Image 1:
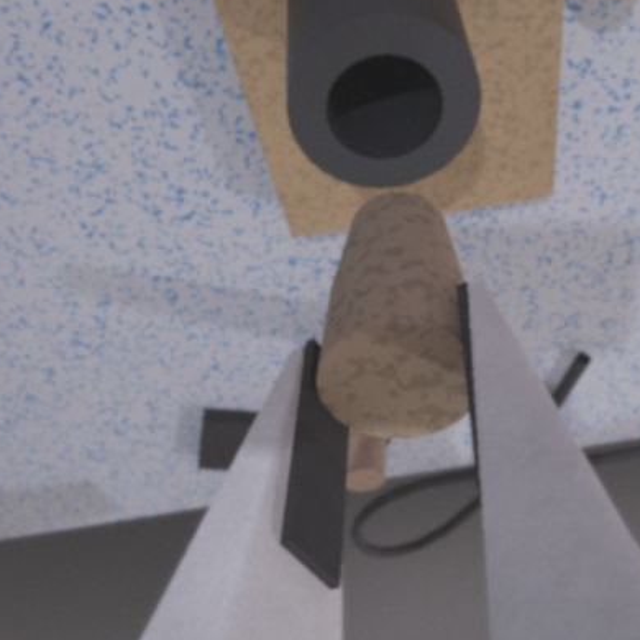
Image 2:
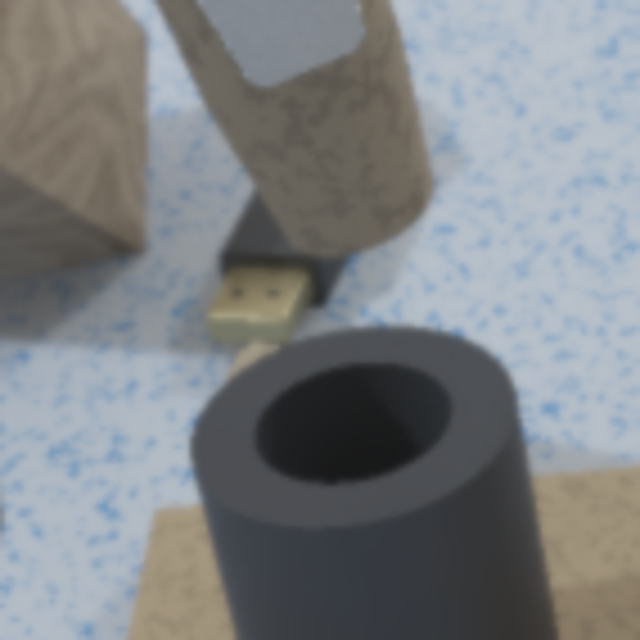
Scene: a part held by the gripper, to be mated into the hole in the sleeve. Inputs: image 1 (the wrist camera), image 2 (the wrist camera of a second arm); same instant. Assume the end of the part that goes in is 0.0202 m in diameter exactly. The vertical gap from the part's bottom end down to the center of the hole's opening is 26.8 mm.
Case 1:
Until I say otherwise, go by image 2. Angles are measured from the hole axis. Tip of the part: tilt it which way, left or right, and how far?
9° to the left
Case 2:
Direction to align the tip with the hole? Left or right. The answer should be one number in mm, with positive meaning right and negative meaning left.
-5.1
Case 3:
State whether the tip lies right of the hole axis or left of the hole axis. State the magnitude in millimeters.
Right, 5.1 mm
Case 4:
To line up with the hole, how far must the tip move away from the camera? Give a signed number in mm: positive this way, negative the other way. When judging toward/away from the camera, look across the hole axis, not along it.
1.8
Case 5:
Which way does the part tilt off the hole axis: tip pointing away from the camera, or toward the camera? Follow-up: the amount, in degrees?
Away, 2 degrees
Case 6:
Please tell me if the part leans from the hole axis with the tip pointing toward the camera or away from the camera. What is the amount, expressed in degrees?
Away, 2 degrees
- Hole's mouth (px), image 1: (384, 110)
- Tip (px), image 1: (398, 233)
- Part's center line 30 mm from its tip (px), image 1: (399, 362)
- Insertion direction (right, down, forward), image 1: [-0.09, -0.79, 0.61]
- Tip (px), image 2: (359, 205)
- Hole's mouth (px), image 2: (353, 421)
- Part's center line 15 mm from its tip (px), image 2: (310, 84)
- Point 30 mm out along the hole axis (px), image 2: (301, 179)
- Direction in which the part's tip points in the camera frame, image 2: [0.28, 0.73, 0.62]
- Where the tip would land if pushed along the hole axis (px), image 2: (403, 421)
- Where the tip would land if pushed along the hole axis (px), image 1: (385, 136)
